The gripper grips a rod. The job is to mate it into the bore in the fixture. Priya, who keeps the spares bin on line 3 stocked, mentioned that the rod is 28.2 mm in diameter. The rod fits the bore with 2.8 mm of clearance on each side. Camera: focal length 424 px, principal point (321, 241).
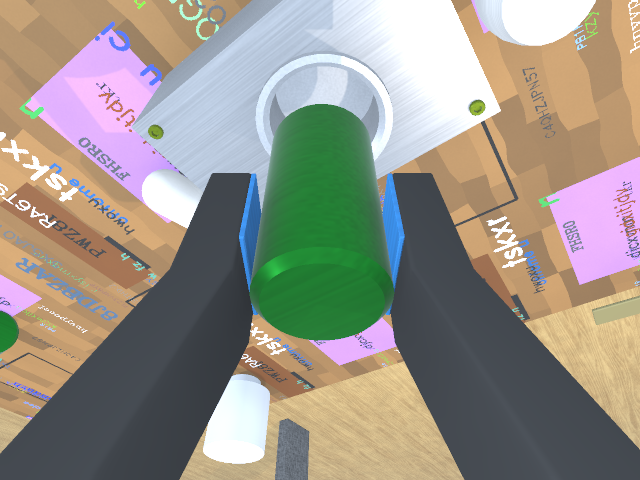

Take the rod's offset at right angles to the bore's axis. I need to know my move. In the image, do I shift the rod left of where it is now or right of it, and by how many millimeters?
Right of it, 1 mm
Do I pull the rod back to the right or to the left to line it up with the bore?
right
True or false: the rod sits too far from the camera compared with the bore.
True
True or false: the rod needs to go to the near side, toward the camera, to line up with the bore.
True
